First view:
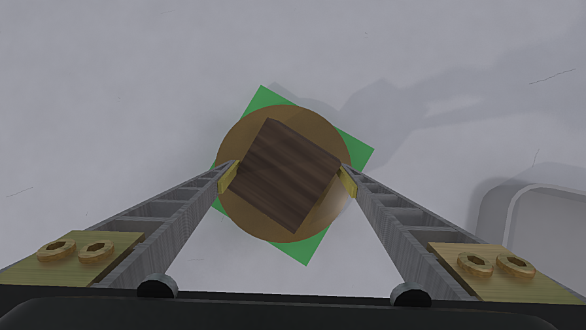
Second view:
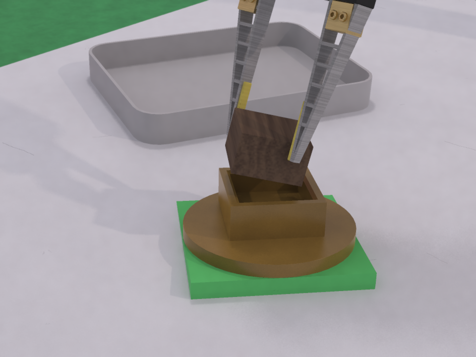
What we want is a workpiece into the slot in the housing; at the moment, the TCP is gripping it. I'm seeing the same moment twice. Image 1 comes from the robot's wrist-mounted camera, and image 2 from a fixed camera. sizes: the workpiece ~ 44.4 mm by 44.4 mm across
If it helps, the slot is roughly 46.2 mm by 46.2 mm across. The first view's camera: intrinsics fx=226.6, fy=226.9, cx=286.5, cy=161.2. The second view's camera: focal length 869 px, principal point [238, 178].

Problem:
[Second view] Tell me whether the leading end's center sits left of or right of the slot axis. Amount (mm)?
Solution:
Left, 5.8 mm

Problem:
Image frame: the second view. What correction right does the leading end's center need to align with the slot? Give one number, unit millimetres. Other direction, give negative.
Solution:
5.8

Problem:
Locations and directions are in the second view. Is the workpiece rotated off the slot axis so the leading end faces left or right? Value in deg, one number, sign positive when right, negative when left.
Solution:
-13

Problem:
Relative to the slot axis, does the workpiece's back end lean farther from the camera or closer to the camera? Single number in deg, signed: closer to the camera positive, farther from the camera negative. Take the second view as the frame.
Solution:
-1

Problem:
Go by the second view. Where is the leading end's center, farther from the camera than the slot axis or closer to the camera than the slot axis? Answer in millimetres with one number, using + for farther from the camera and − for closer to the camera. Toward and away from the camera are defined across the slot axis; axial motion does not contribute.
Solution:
-1.0

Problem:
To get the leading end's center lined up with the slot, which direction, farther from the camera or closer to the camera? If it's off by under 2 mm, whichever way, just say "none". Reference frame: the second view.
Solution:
none

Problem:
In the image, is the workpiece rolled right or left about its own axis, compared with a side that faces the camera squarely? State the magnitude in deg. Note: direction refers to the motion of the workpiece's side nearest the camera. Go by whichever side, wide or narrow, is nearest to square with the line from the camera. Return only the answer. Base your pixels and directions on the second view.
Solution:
Right, 13°

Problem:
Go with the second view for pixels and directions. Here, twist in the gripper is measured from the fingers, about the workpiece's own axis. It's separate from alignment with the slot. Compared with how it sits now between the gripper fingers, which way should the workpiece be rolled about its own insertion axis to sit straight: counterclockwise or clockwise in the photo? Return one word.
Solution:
counterclockwise
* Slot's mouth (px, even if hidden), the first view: [286, 177]
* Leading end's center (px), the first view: [289, 169]
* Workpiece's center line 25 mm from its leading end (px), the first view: [281, 176]
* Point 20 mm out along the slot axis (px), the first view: [284, 177]
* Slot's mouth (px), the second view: [270, 184]
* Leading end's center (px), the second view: [262, 165]
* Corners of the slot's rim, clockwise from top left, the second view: [229, 171], [298, 168], [314, 198], [239, 201]
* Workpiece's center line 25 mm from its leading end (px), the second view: [272, 129]
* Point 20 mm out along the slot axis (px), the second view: [271, 155]
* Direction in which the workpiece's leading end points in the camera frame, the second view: [-0.24, 0.89, 0.38]
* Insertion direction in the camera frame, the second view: [-0.02, 0.91, 0.40]
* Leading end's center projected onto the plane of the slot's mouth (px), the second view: [261, 184]
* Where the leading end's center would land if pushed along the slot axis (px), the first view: [290, 170]
